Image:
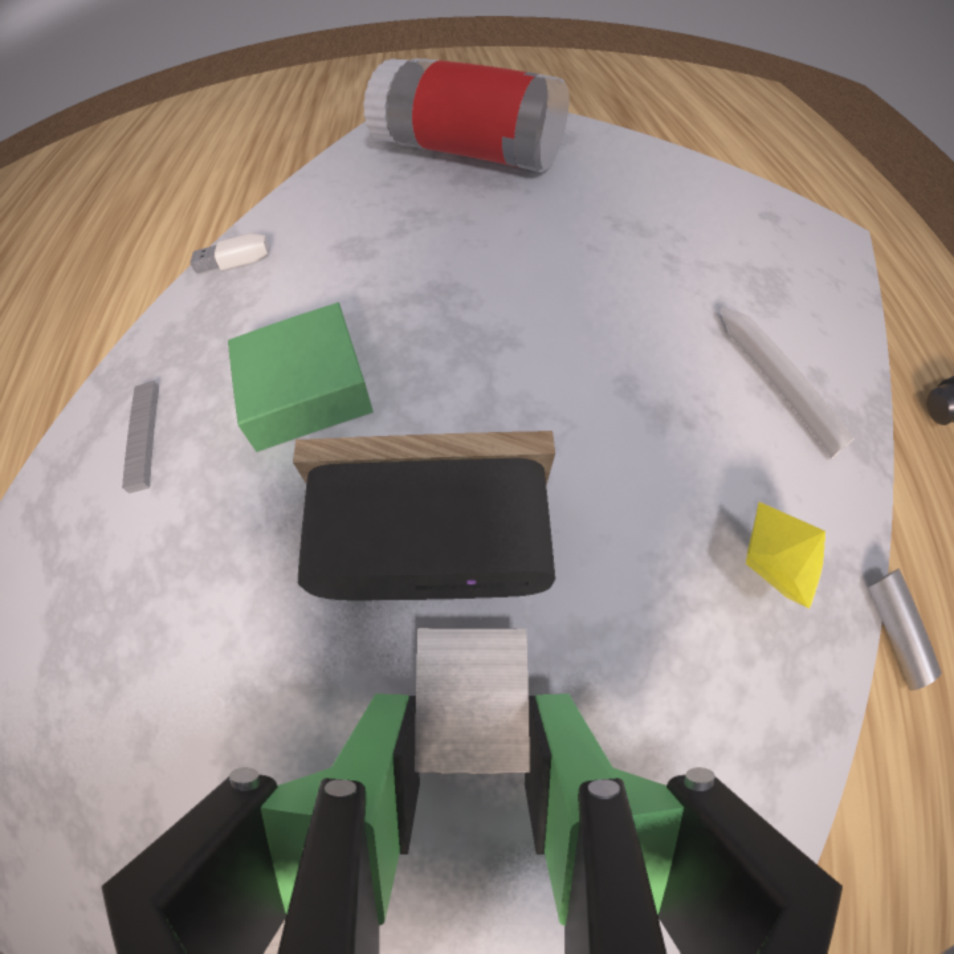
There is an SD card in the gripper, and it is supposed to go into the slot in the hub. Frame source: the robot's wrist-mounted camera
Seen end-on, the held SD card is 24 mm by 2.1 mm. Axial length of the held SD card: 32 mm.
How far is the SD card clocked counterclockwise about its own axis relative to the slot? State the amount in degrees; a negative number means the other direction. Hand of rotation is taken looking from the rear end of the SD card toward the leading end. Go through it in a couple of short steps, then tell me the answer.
Across its leading end, its midline runs from (418, 628) to (526, 628)
Matched to the slot, that would run from (418, 628) to (526, 628)
So it's rolled about 0°
Final answer: 0
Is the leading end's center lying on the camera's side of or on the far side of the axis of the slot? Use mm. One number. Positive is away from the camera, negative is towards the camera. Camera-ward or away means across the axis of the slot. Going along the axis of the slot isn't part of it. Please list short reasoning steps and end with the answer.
Leading end at (472, 629), slot at (471, 586)
Gap along the axis ≈ 9.7 mm
Pushed straight in, it lands at (470, 587)
Its miss has a component of 1.0 px away from the camera
Scale that way ≈ 1.11 px/mm
Offset = 1.0 / 1.11 = 0.9 mm
Final answer: 0.9
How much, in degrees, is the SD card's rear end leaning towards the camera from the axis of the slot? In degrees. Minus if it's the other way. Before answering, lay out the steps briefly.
If it were straight, the SD card would be seen about 80° from end-on
It's seen about 80° from end-on
Its rear end leans 80 - 80 = 0°
Final answer: 0
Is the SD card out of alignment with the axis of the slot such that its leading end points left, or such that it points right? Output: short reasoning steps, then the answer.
Leading end at (472, 629)
30 mm back along its center line: (472, 763)
If it were straight, that would be at (477, 763)
The difference has a component of 5.0 px left
At about 4.74 px/mm, that's 5.0 / 4.74 = 1.1 mm
Its rear end leans asin(1.1 / 30) = 2° that way, so its leading end points right
Final answer: right
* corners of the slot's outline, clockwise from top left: (413, 586), (528, 582), (527, 586), (415, 590)
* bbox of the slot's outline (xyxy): [413, 582, 528, 590]
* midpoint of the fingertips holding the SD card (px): (472, 742)
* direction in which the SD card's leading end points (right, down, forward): [0.00, -0.89, 0.46]
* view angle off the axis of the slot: 75°
